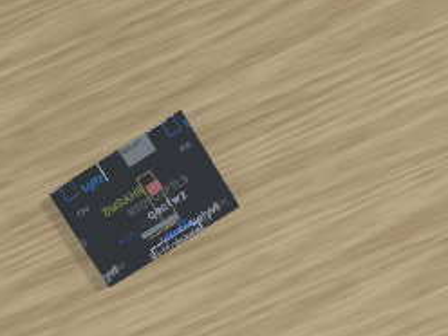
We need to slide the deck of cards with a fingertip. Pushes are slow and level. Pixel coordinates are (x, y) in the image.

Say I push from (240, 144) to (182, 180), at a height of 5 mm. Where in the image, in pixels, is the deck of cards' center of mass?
(146, 201)

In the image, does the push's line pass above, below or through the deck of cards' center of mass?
Through it

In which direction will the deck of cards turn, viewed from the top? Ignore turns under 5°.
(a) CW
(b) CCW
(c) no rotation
c
